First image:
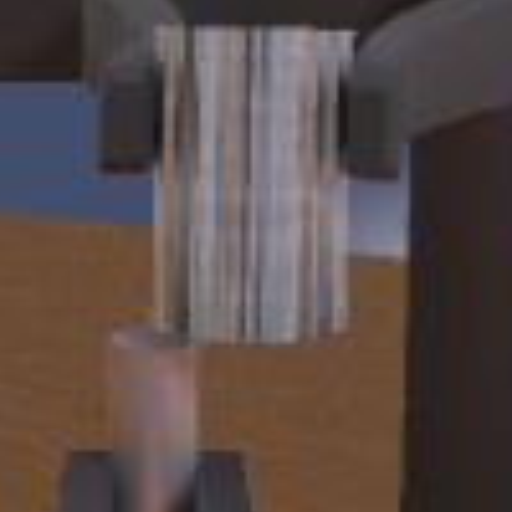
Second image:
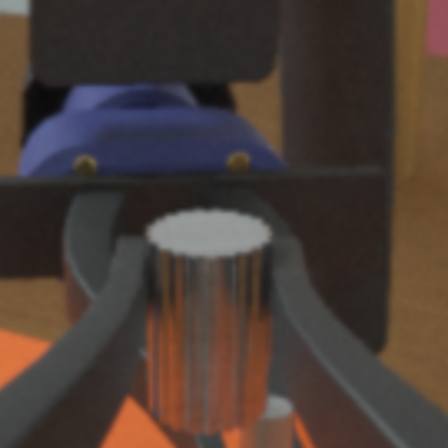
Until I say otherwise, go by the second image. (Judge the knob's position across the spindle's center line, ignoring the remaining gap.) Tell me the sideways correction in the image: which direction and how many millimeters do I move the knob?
Right, 6.9 mm
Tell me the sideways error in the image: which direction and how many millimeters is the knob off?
Left, 6.9 mm
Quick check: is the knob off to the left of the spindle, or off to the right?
It's off to the left.
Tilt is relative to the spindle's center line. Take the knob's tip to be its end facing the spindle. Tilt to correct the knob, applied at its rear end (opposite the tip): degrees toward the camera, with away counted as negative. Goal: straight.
-6°
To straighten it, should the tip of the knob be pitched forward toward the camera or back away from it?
The tip should be pitched forward toward the camera.
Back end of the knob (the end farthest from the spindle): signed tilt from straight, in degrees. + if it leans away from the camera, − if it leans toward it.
-6°
